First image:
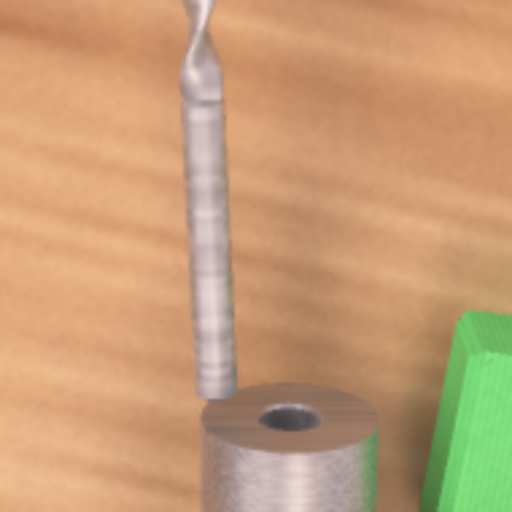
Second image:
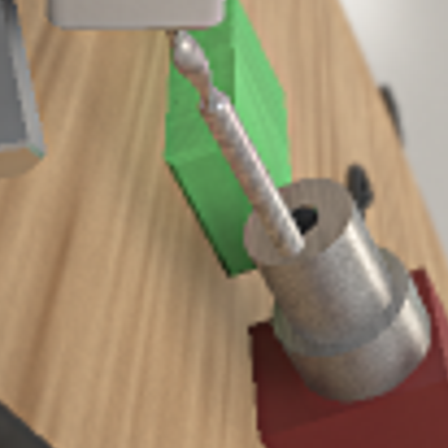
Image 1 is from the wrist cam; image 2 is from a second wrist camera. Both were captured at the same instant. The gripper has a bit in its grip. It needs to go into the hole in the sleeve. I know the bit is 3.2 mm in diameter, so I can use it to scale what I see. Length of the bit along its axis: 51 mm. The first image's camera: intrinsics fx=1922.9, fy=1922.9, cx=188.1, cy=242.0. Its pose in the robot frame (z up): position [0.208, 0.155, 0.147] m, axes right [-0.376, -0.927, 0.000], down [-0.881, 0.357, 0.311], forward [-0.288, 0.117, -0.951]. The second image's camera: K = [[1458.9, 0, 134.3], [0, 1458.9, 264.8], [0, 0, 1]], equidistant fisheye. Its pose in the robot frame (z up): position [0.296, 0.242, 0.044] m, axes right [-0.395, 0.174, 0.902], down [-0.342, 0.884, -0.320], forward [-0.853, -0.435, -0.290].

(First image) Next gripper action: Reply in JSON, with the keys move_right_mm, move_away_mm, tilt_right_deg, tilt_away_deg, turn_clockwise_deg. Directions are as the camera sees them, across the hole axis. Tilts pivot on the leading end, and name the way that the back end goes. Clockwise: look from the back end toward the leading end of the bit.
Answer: {"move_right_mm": 5.5, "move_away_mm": -0.5, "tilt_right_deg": 3, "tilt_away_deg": 1, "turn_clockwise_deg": 0}
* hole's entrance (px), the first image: (289, 416)
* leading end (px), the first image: (216, 394)
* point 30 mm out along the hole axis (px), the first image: (296, 21)
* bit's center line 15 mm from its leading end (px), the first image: (207, 204)
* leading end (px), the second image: (291, 247)
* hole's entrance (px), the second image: (297, 220)
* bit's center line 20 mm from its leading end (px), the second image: (222, 120)
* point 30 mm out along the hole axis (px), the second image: (188, 19)
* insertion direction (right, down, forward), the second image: [0.43, 0.65, 0.63]
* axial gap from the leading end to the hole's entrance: 1.5 mm
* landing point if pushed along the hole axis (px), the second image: (296, 256)
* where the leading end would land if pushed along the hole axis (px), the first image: (216, 413)

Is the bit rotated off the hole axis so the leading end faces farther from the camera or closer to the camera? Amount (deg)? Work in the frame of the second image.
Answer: 3 degrees farther
